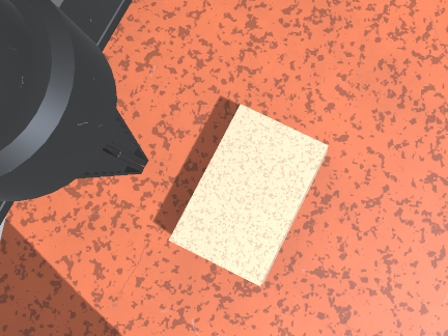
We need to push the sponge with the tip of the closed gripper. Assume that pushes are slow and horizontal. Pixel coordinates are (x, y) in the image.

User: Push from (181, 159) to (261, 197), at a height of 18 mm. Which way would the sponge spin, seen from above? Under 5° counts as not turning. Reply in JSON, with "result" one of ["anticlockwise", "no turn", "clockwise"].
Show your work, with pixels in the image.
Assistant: In the image, it goes mostly right.
The center of mass is at (252, 194).
The push's line passes through the center of mass.
Pushing right, through the center of mass, slides it with almost no turn.
Answer: {"result": "no turn"}
